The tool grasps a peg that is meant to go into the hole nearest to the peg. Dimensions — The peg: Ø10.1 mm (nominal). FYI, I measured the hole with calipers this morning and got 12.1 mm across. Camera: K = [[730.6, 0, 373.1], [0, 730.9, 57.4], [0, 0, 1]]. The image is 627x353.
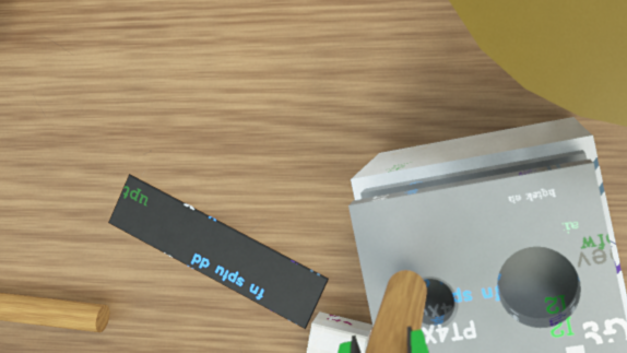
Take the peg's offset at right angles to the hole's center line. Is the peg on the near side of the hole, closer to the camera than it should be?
Yes
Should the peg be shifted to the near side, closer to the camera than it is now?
No
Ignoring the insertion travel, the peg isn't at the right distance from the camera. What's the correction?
Move it farther from the camera.
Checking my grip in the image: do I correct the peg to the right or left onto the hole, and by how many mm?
Right, 6.9 mm
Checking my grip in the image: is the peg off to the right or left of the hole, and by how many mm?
Left, 6.9 mm
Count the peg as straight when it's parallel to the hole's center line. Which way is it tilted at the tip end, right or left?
left
